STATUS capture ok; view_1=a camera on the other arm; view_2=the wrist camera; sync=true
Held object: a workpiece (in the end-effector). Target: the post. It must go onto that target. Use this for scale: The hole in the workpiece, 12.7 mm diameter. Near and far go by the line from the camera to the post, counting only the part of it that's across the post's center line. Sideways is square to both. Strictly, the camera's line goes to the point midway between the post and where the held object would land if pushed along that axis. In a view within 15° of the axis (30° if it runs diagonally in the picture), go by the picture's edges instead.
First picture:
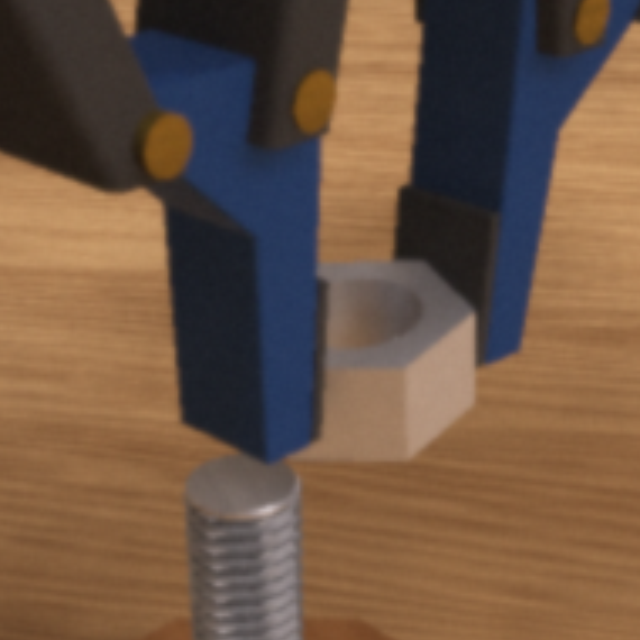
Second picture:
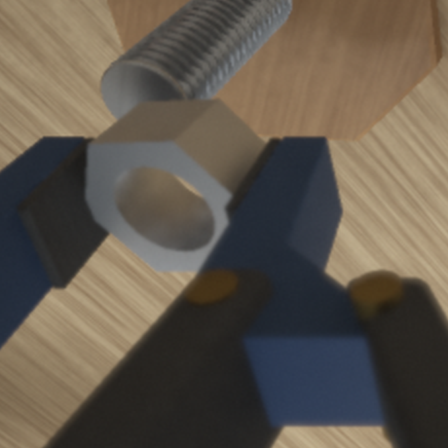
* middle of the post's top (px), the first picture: (242, 481)
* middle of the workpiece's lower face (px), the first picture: (358, 406)
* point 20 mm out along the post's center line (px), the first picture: (235, 292)
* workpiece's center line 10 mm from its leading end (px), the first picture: (355, 314)
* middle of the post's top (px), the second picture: (142, 101)
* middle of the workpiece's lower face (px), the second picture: (210, 164)
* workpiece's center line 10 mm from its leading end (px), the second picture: (165, 209)
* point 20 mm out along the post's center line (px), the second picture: (49, 186)
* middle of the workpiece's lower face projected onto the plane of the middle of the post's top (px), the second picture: (231, 139)
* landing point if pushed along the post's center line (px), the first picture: (357, 460)
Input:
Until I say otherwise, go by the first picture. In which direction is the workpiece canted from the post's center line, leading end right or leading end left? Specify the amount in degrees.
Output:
right, 3°
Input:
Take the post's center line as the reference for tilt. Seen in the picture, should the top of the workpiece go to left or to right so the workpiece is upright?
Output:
right
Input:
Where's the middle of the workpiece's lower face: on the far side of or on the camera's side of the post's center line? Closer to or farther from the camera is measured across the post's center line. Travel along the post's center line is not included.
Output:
far side
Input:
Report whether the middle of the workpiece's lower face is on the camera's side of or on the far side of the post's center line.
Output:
far side
